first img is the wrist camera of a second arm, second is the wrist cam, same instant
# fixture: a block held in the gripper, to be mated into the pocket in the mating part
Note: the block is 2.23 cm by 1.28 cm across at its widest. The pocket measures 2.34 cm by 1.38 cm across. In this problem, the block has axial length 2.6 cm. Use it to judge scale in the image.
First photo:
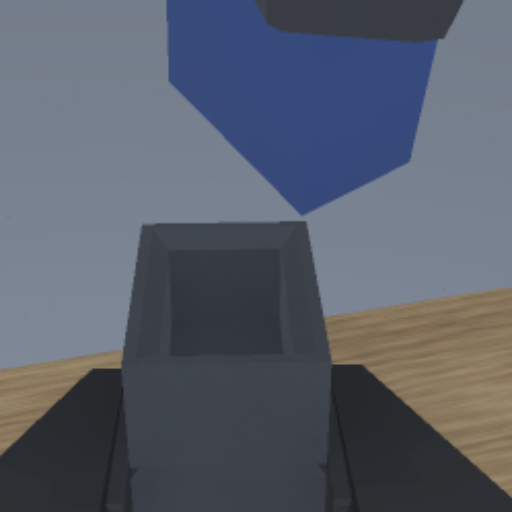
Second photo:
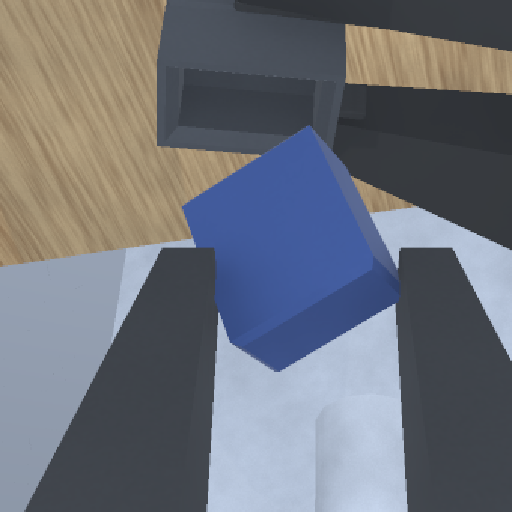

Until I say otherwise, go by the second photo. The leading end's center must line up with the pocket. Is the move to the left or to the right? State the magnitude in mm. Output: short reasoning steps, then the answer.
Leading end at (263, 181), pocket at (247, 112)
Gap along the axis ≈ 19.7 mm
Pushed straight in, it lands at (268, 88)
Its miss has a component of 18.9 px to the right
Scale that way ≈ 6.1 px/mm
Offset = 18.9 / 6.1 = 3.1 mm
=> Left, 3.1 mm
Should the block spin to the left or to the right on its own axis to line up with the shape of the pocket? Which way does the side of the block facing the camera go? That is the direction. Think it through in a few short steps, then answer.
Across its leading end, its midline runs from (207, 216) to (320, 145)
Matched to the pocket, that would run from (197, 194) to (326, 168)
So it's rolled about 34° to the left
=> Right
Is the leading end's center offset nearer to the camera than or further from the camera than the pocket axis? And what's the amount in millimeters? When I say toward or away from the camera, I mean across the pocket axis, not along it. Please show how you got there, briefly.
The second photo: leading end at (263, 181), pocket at (247, 112)
The first photo: leading end at (284, 127), pocket at (225, 284)
Let g be the gap along the axis, d the offset away from the second photo's camera, and s the offset to the right in the second photo
s ≈ 3.1 mm
In the second photo it looks 10.0 mm out along the axis: 0.72 g + 0.69 d - 0.01 s = 10.0
In the first photo it looks 6.1 mm across the axis (right is positive): -1.0 d + 0.03 s = 6.1
Solving: g = 19.7 mm, d = -6.0 mm
=> Nearer, 6.0 mm
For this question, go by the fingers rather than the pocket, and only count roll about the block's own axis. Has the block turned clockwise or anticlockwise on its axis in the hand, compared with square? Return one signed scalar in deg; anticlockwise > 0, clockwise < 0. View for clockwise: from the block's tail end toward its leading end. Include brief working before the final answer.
Across its leading end, its midline runs from (207, 216) to (320, 145)
Square in the fingers, that would run from (197, 199) to (327, 163)
So it's rolled about 27° anticlockwise
=> 27
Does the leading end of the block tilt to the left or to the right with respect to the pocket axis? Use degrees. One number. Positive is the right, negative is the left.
-20
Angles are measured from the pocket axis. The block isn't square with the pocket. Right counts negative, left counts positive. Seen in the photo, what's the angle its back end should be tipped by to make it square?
20°
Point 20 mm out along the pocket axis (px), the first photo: (222, 115)
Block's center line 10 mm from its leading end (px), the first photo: (291, 45)
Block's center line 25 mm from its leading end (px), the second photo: (321, 315)
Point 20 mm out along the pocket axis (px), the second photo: (241, 206)
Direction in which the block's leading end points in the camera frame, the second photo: [-0.34, -0.73, 0.60]
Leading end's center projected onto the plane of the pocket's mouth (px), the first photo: (281, 297)
